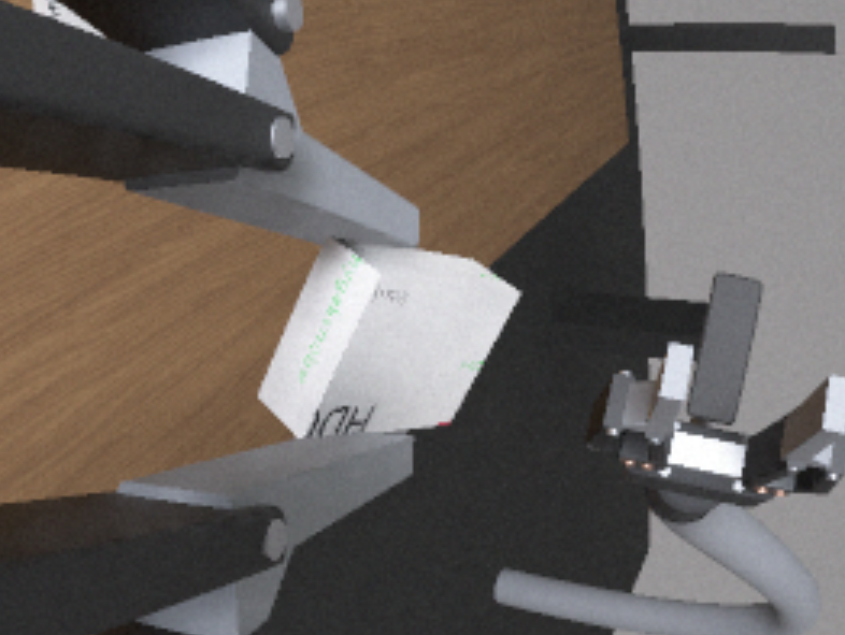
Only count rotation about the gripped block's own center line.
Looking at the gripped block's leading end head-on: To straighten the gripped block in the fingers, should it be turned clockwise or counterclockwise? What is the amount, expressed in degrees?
Clockwise, 31 degrees
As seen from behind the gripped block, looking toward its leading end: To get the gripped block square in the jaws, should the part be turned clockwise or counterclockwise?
Counterclockwise
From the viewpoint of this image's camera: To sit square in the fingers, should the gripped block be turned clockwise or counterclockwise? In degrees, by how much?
Counterclockwise, 31 degrees
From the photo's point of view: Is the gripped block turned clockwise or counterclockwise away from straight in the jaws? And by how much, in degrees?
Clockwise, 31 degrees
